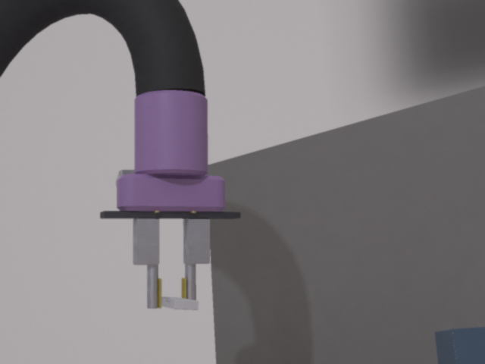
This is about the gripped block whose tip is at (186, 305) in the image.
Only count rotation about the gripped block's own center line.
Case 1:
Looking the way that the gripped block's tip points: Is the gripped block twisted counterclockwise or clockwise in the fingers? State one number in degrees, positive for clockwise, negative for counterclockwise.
-4
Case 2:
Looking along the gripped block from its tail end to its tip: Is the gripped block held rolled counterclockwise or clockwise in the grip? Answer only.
Counterclockwise
